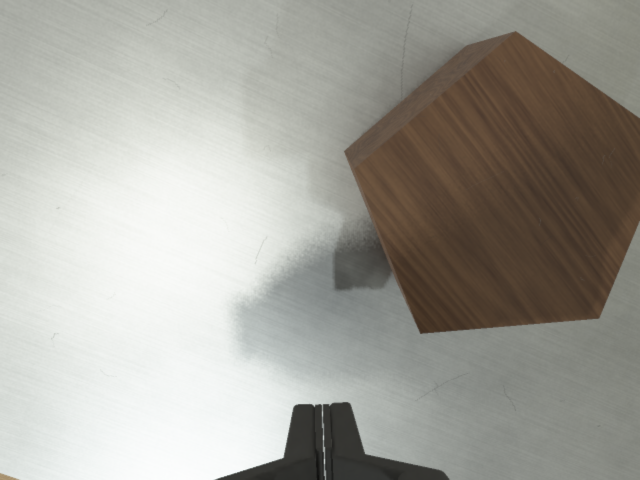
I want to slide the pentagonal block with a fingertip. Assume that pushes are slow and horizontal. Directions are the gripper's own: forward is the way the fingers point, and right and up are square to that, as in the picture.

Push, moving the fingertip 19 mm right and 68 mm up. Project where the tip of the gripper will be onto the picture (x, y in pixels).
[387, 188]

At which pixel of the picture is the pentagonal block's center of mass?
[486, 191]

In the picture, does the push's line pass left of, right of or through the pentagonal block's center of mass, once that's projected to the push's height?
Left of it

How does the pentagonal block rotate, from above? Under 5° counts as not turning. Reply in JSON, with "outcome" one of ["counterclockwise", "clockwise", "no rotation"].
{"outcome": "clockwise"}

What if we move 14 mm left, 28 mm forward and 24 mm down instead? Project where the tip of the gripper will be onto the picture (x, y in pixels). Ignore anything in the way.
[283, 434]

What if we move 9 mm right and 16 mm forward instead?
[350, 391]
